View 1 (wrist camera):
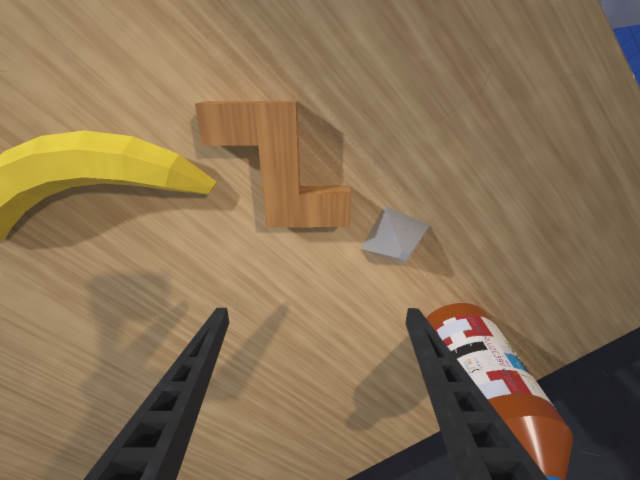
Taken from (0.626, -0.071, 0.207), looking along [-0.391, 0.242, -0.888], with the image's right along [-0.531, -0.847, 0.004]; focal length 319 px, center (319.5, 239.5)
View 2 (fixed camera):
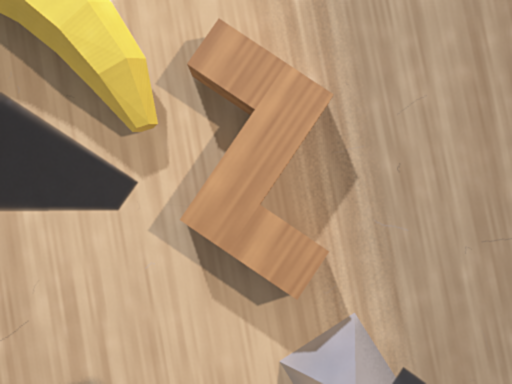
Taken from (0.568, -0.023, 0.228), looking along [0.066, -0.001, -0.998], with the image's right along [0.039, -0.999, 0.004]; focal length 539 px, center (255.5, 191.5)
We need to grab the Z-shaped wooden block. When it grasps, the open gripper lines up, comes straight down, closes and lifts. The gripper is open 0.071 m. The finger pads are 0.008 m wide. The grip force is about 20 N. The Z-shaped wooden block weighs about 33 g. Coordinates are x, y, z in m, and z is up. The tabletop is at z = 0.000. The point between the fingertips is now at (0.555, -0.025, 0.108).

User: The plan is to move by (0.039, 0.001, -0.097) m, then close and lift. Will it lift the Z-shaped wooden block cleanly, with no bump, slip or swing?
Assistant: Yes.

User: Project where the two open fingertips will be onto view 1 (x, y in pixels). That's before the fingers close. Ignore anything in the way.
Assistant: (226, 169) and (340, 170)

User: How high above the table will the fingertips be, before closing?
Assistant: 0.011 m

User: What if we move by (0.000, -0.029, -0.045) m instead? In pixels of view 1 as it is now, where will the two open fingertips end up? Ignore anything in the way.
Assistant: (296, 230) and (437, 231)

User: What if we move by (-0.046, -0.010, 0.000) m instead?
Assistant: (312, 374) and (470, 374)

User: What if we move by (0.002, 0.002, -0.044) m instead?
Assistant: (245, 258) and (381, 258)

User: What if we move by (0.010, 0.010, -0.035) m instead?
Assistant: (217, 262) and (362, 263)

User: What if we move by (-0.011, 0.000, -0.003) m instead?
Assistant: (246, 327) and (415, 327)

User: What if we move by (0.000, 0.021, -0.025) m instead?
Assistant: (207, 298) and (354, 298)

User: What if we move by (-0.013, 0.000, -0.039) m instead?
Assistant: (263, 281) and (398, 282)

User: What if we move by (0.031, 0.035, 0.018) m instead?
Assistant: (73, 332) and (284, 332)
